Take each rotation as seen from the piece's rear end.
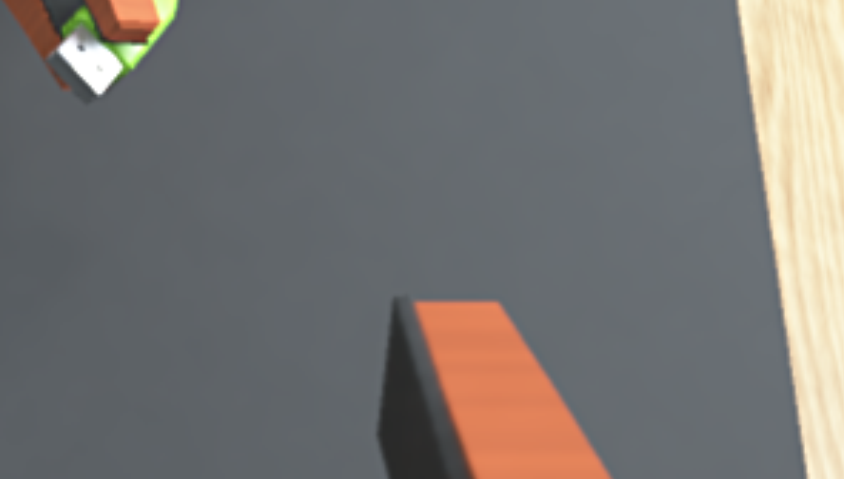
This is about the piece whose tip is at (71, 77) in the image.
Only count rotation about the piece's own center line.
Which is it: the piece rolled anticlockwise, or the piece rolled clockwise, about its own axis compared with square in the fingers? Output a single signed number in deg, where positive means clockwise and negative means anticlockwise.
-10
